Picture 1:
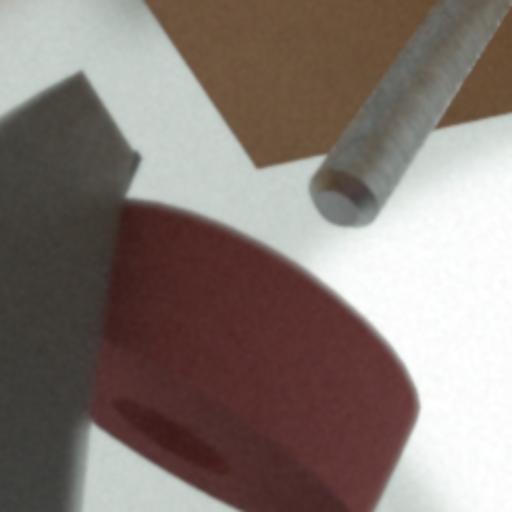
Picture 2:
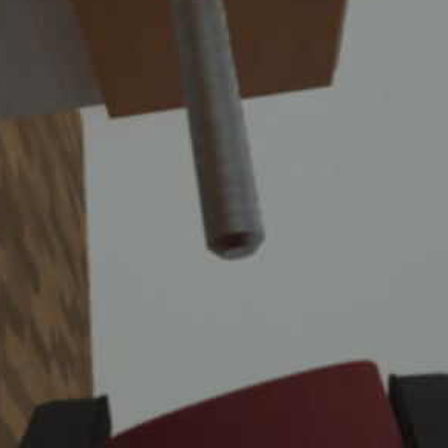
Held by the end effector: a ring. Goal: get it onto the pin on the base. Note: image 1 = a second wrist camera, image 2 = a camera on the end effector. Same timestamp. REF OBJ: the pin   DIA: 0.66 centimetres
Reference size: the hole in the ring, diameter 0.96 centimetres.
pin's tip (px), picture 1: [336, 209]
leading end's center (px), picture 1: [237, 328]
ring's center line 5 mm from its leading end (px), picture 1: [202, 385]
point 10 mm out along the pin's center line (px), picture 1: [279, 294]
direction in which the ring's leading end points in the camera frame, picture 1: [0.50, -0.80, 0.33]
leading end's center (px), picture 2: [240, 404]
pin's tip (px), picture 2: [237, 253]
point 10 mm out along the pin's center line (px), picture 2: [252, 345]
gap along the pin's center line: 16 mm
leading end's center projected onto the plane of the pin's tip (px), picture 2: [217, 253]
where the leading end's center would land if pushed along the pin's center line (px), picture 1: [334, 187]

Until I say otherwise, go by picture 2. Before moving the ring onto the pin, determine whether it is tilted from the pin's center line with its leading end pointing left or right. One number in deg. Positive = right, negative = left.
-6

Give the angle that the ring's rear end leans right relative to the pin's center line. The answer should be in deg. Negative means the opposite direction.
6

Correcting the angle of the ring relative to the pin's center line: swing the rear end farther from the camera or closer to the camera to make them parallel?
closer

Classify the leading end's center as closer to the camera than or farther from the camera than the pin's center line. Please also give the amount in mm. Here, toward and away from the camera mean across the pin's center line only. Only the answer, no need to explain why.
1 mm closer

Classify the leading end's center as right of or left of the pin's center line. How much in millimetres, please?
2 mm left

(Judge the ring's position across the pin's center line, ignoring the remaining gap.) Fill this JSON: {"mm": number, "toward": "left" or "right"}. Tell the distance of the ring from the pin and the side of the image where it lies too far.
{"mm": 2, "toward": "left"}
